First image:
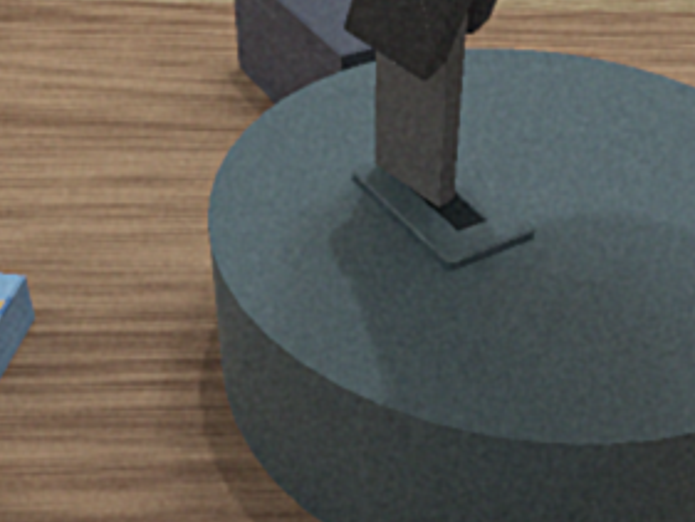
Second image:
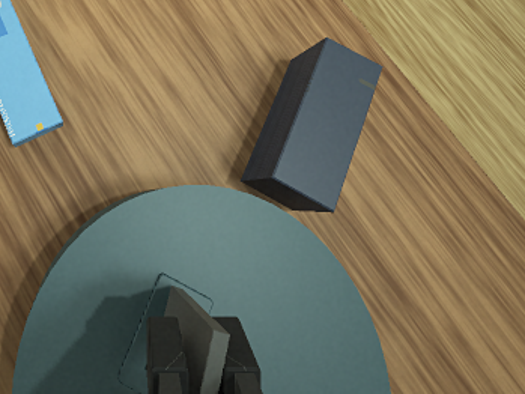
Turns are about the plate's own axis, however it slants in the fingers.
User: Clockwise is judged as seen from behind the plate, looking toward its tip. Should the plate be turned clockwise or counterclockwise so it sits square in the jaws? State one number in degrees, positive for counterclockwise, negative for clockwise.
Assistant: 17
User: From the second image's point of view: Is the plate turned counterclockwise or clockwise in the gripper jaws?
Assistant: clockwise
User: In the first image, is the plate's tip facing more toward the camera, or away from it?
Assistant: away
